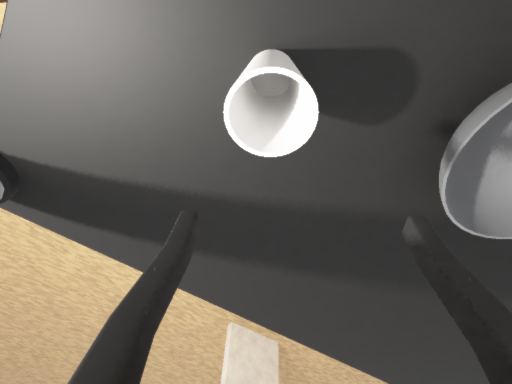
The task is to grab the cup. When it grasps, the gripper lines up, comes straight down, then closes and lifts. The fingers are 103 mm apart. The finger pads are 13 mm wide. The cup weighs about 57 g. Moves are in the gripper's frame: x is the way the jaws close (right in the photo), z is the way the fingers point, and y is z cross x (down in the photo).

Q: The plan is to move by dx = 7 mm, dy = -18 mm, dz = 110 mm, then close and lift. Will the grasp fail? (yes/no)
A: yes

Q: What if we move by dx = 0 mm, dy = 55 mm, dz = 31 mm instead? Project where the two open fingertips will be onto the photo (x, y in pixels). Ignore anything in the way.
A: (217, 246) and (364, 250)

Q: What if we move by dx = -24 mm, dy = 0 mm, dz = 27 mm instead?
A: (168, 186) and (345, 190)

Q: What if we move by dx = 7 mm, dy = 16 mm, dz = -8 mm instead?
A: (214, 252) and (415, 258)
